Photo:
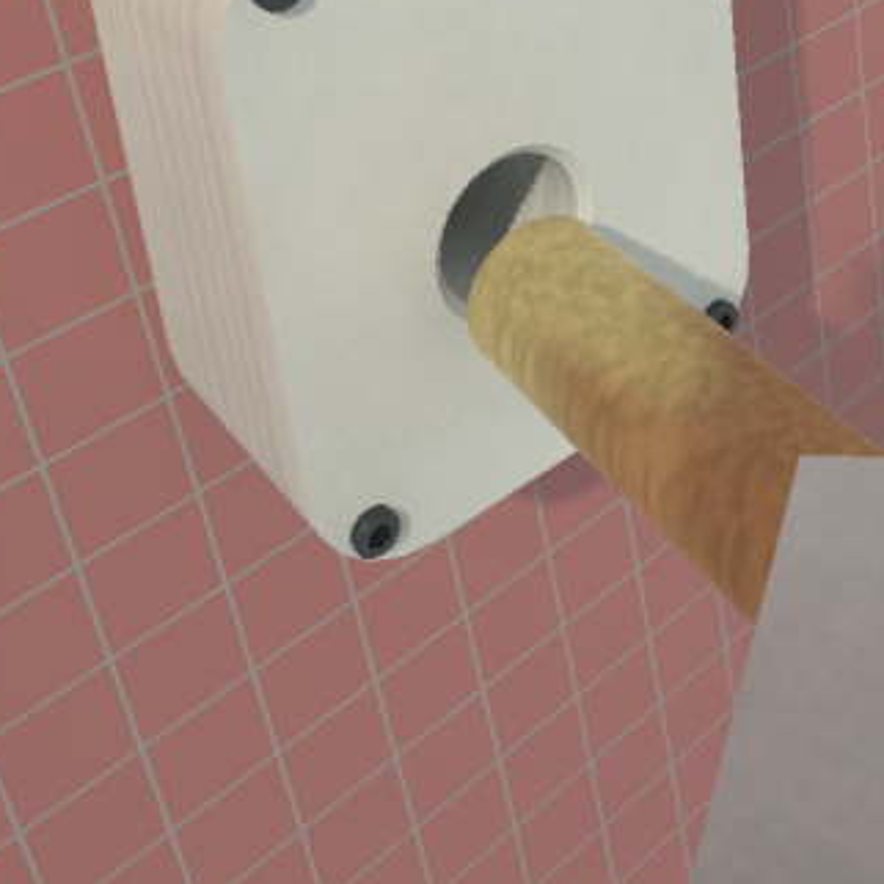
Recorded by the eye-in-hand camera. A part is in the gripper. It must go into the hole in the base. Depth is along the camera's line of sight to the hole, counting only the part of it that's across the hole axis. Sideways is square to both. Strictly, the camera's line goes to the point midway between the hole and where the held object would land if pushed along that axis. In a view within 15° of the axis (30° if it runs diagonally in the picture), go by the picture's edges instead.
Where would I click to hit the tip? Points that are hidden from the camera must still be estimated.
[527, 281]

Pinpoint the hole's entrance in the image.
[518, 235]

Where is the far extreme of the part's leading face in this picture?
[562, 305]

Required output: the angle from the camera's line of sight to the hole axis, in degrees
43.5 degrees

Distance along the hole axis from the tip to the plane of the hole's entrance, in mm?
3.7 mm

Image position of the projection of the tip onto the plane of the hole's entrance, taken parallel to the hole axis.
[505, 265]

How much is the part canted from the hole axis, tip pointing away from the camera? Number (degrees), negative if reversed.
3.2

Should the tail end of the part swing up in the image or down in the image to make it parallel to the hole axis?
up

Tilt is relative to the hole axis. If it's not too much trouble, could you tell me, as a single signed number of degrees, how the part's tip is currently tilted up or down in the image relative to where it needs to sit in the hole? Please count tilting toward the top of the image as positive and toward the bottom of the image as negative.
+3.3°
